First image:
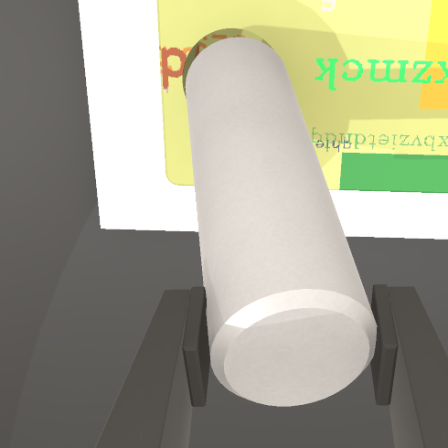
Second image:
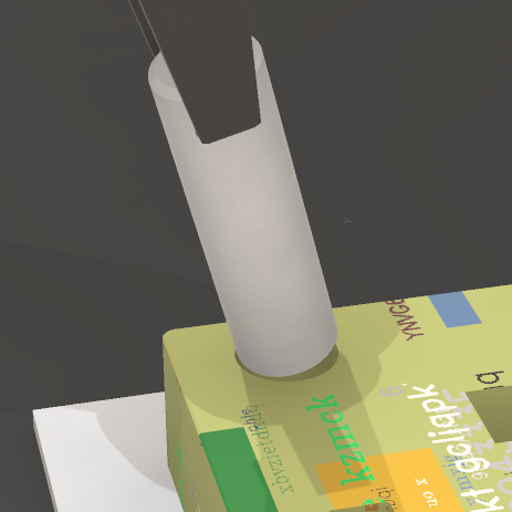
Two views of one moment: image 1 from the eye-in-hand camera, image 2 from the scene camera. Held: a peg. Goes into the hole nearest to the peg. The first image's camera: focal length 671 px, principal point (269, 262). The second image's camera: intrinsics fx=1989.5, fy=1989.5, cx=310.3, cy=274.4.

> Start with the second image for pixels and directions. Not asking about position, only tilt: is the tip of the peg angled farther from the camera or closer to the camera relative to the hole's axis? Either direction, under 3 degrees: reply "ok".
farther

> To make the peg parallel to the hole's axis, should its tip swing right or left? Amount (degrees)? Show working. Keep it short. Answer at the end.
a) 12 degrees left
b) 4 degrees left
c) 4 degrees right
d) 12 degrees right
Tip at (288, 343)
50 mm back along its center line: (247, 206)
If it were straight, that would be at (287, 177)
The difference has a component of 40.2 px left
At about 3.95 px/mm, that's 40.2 / 3.95 = 10.2 mm
Its rear end leans asin(10.2 / 50) = 12° that way, so its tip points right
Answer: a

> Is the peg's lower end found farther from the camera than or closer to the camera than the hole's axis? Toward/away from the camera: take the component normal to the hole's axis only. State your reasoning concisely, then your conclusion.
The second image: tip at (288, 343), hole at (286, 353)
The first image: tip at (236, 84), hole at (233, 81)
Let g be the gap along the axis, d the offset away from the second image's camera, and s the offset to the right in the second image
s ≈ 0.4 mm
In the second image it looks 2.5 mm out along the axis: 0.84 g + 0.54 d = 2.5
In the first image it looks 1.1 mm across the axis (right is positive): -0.99 d - 0.13 s = 1.1
Solving: g = 3.7 mm, d = -1.2 mm
Answer: closer

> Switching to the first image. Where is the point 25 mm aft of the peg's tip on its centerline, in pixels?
(247, 131)

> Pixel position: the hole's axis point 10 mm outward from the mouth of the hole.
(230, 89)

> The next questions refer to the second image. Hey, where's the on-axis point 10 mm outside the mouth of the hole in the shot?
(286, 321)

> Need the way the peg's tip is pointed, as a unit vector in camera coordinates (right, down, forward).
[0.20, 0.71, 0.68]

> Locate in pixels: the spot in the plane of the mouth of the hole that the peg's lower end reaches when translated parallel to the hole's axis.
(288, 355)

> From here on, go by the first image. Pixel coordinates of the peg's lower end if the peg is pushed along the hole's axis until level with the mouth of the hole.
(237, 81)
